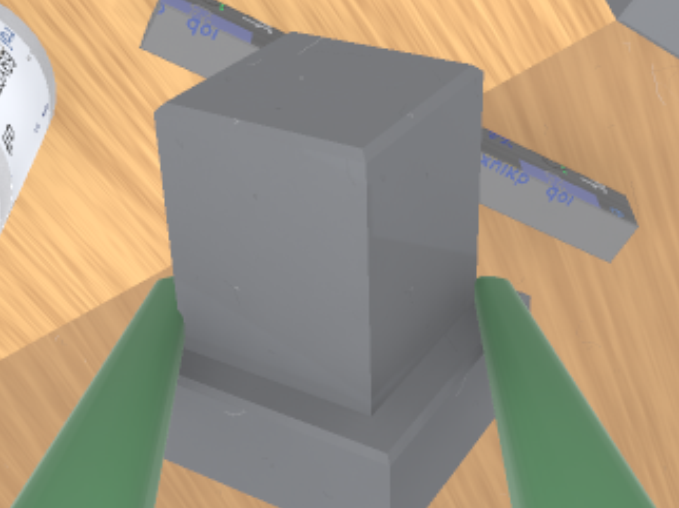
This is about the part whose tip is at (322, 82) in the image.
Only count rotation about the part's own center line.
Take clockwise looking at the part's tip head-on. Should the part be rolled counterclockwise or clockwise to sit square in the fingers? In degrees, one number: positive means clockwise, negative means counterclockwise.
-32

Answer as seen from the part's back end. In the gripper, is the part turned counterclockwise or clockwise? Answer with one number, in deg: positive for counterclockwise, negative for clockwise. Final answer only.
32
